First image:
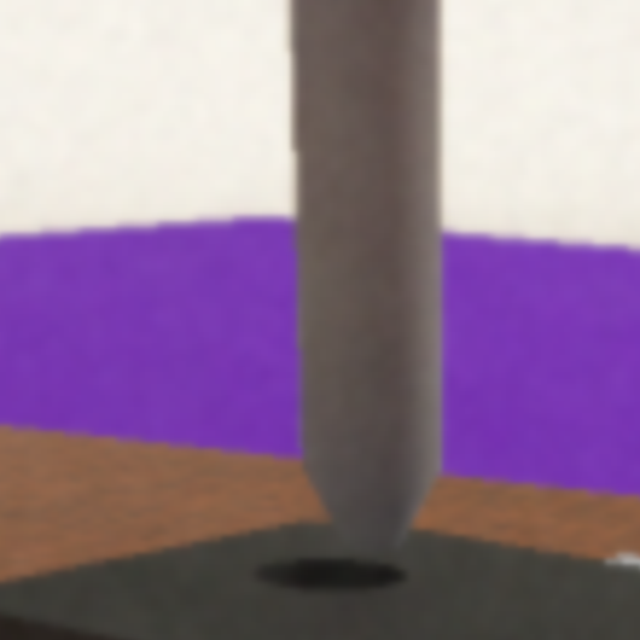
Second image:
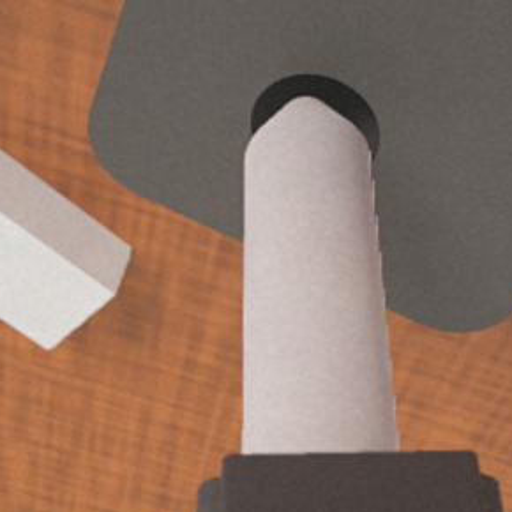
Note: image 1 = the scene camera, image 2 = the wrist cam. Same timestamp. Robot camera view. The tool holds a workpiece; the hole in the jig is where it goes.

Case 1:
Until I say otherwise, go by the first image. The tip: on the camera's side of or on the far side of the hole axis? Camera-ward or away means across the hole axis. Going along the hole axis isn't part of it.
Camera's side

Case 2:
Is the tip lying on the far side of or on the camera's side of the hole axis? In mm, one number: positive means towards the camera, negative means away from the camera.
0.7

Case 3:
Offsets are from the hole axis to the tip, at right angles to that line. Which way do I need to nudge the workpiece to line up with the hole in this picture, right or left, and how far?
Left, 3.6 mm

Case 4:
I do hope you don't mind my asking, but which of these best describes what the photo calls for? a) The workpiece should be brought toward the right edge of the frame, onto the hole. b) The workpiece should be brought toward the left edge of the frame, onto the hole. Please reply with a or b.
b
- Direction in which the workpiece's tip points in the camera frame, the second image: [-0.02, -0.81, 0.58]
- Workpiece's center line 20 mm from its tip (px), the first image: (369, 307)
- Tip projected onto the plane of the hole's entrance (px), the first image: (372, 576)

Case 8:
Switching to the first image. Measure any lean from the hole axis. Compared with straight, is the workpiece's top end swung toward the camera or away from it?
The top end is swung toward the camera.

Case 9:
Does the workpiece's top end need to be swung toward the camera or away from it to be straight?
The top end needs to be swung away from the camera.
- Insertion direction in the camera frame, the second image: [0.20, -0.82, 0.54]
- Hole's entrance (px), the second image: (314, 132)
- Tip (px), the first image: (373, 542)

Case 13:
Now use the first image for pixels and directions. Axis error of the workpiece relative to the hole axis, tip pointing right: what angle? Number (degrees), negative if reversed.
2

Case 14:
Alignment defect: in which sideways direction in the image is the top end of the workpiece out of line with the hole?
Left
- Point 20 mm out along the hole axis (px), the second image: (273, 274)
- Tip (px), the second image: (305, 119)
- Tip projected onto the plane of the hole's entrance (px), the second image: (311, 100)
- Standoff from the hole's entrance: 2.9 mm
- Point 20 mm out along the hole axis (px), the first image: (332, 330)
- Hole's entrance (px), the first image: (330, 574)
